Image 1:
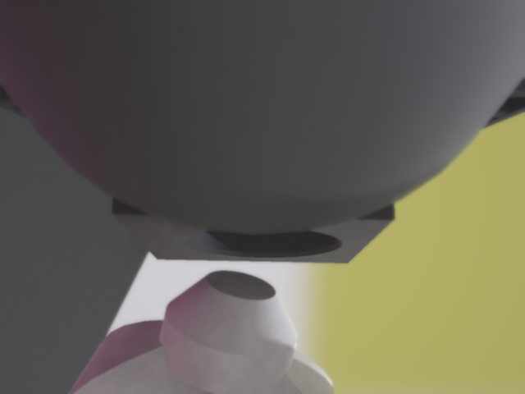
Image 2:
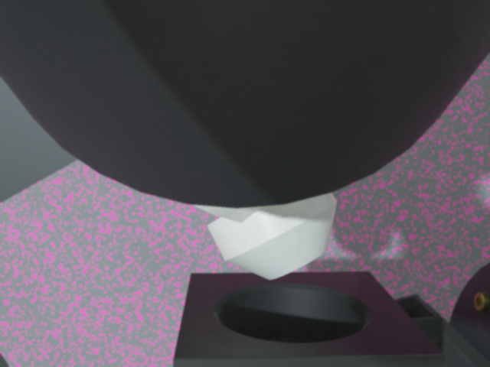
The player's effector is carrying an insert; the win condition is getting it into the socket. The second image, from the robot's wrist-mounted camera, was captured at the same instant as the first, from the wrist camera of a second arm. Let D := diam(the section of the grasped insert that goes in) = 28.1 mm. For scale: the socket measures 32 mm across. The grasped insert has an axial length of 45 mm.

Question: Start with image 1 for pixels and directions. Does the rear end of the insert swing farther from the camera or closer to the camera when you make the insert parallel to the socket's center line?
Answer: closer

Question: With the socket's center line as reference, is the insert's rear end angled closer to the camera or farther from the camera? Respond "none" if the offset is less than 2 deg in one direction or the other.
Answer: farther

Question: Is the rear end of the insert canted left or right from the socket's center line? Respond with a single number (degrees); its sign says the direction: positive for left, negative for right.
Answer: 12

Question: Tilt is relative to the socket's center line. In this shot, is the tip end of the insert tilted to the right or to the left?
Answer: It's tilted to the right.

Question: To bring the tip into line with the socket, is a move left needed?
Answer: no

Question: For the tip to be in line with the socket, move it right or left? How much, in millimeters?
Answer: 4.3 mm right

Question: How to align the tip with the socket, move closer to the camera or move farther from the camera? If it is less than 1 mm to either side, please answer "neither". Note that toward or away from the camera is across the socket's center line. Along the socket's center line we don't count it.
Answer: farther

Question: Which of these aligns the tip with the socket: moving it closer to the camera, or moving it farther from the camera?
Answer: farther
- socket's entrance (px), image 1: [262, 244]
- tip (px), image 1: [241, 284]
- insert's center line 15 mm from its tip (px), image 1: [225, 349]
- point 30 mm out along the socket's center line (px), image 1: [259, 393]
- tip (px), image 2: [297, 264]
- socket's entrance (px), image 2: [291, 308]
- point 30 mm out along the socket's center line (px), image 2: [293, 171]
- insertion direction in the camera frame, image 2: [0.00, 0.99, 0.14]
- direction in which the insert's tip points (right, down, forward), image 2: [0.46, 0.88, -0.07]
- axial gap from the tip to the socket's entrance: 8.8 mm
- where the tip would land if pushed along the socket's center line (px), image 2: [297, 301]
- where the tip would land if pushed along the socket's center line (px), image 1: [242, 242]

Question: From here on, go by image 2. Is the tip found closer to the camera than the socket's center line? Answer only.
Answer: no
